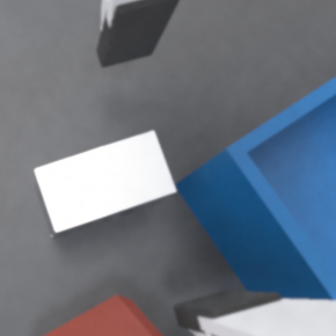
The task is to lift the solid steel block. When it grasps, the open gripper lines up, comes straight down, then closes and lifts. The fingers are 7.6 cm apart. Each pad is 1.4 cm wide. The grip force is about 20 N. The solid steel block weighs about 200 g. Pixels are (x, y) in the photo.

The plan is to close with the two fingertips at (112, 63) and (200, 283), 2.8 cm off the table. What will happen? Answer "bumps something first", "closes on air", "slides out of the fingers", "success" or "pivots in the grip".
success
